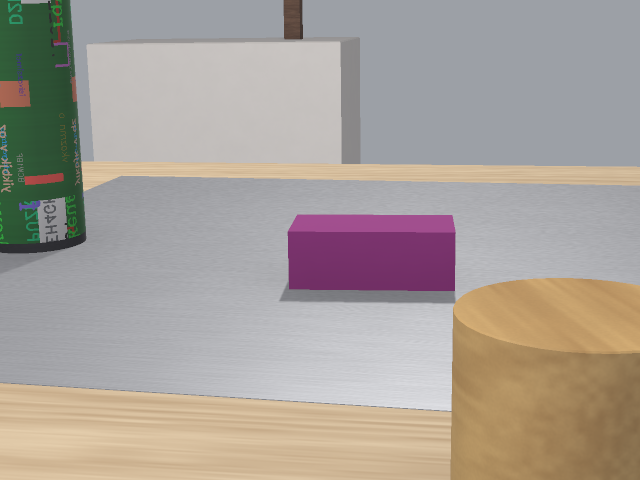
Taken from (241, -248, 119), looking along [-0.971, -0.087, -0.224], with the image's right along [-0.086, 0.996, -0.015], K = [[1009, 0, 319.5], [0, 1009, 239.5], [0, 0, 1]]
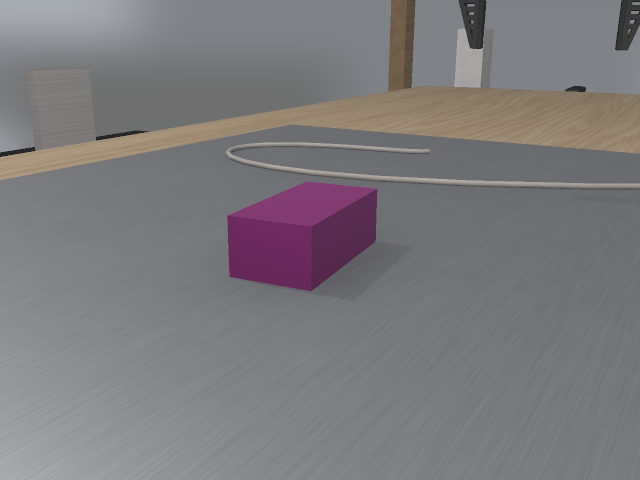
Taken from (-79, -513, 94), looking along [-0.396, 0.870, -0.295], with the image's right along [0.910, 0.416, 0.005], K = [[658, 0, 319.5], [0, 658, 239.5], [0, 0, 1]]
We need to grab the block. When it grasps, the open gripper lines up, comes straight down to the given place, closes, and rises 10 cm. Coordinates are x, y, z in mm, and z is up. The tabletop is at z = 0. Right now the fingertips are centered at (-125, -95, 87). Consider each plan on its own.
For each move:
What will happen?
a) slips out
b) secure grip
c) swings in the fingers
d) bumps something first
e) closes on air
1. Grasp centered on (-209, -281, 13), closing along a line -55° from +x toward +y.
a
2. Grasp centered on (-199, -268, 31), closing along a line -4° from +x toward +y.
e
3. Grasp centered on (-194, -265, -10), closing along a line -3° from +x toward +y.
d
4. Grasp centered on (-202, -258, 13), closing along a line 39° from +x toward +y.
b
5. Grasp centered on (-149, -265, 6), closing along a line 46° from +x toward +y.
d
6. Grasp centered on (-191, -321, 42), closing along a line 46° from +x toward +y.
e
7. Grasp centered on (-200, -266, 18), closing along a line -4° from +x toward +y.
b
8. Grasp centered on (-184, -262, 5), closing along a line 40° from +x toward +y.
d
